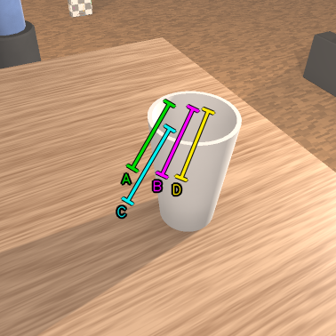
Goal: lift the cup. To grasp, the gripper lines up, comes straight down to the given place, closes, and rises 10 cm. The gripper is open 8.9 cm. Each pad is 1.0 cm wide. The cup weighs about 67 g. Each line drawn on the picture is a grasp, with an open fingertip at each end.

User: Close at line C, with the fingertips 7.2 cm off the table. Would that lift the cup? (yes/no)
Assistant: no
